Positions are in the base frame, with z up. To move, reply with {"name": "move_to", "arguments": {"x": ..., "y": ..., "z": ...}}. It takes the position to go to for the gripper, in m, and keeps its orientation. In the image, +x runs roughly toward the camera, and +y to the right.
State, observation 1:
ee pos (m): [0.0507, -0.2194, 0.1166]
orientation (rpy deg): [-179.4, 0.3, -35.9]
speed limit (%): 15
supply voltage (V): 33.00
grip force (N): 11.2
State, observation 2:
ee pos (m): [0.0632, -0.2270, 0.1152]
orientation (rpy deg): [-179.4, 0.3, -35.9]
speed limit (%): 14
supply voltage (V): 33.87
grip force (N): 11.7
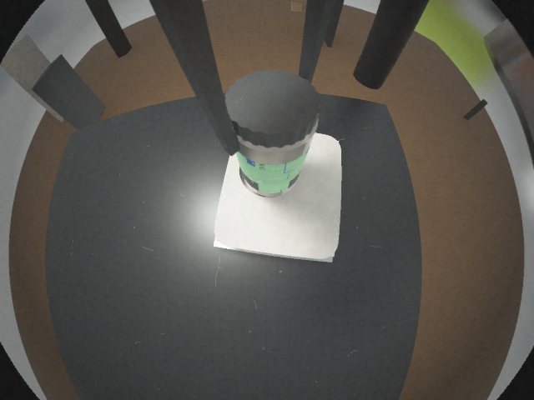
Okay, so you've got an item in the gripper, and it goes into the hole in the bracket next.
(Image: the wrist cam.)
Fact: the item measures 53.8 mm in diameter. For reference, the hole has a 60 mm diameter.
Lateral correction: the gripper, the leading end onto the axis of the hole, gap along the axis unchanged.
{"name": "move_to", "arguments": {"x": 0.0583, "y": -0.2297, "z": 0.1152}}
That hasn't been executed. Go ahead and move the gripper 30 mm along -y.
{"name": "move_to", "arguments": {"x": 0.0632, "y": -0.2570, "z": 0.1152}}
